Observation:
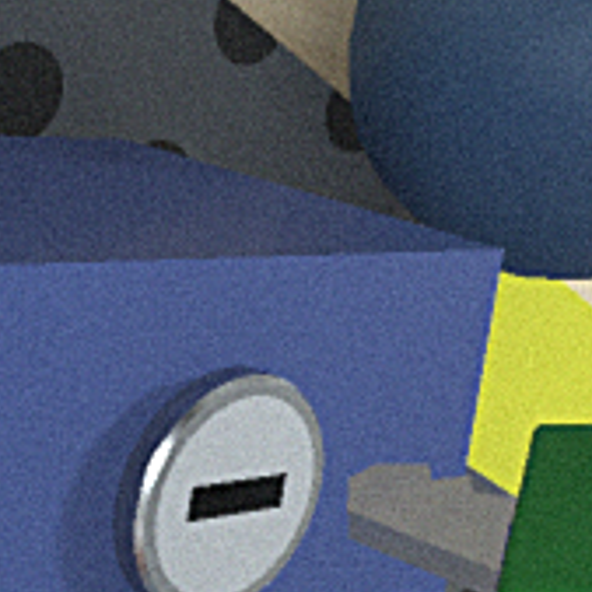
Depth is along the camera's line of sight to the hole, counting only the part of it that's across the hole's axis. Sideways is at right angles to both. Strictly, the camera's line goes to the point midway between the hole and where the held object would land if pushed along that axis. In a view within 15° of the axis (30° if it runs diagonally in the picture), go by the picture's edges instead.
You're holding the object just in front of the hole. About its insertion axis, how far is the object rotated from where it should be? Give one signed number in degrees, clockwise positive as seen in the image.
-17°

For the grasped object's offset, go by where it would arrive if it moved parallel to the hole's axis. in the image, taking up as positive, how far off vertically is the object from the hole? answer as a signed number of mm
+4 mm

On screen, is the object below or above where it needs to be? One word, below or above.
above
